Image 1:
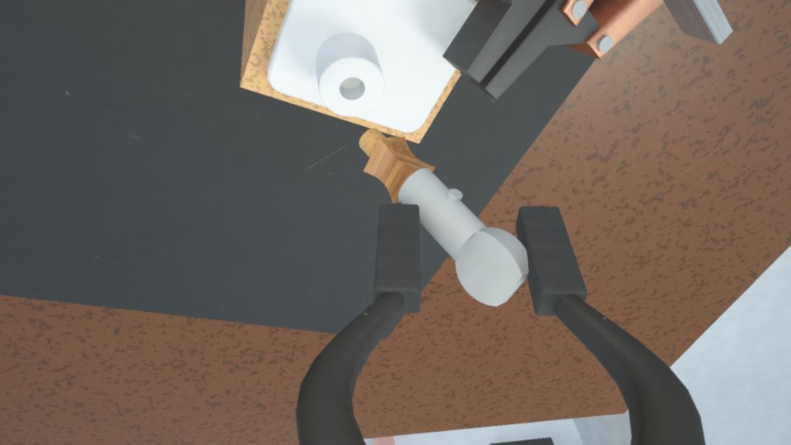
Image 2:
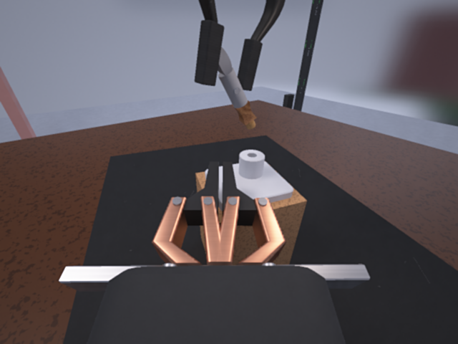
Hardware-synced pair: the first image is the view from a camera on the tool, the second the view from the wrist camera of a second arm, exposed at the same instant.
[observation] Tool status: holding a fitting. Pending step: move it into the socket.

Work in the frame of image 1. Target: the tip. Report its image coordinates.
(368, 138)

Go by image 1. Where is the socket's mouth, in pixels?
(352, 88)

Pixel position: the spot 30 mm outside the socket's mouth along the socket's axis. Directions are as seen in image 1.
(366, 153)

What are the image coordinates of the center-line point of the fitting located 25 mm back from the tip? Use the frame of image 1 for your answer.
(430, 202)

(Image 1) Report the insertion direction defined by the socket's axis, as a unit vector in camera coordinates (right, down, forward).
[-0.17, -0.70, 0.69]

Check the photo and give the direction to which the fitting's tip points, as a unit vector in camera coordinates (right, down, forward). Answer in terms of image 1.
[-0.61, -0.68, 0.42]

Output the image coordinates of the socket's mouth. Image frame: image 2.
(252, 155)

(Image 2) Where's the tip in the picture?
(251, 126)

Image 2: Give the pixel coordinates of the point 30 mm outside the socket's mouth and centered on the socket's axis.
(255, 114)

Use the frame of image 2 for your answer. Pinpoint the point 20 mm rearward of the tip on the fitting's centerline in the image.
(239, 101)

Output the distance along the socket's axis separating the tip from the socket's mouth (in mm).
22

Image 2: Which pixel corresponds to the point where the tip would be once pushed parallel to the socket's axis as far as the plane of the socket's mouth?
(249, 155)

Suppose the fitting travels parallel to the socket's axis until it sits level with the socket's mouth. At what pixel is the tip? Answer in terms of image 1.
(358, 92)

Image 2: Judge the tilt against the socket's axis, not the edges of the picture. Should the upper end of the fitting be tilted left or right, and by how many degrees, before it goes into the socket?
Right, 25 degrees

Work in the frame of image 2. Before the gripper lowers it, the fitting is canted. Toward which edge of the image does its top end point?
Left

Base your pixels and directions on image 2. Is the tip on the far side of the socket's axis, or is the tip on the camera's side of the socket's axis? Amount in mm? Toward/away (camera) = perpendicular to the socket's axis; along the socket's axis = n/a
0 mm

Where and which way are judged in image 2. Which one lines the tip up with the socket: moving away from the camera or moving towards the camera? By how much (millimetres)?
0 mm

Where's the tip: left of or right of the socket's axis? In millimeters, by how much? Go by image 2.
2 mm left

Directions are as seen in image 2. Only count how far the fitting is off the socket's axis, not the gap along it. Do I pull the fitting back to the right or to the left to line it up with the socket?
right

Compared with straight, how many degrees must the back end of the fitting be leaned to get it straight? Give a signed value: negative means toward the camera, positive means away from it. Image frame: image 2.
+17°
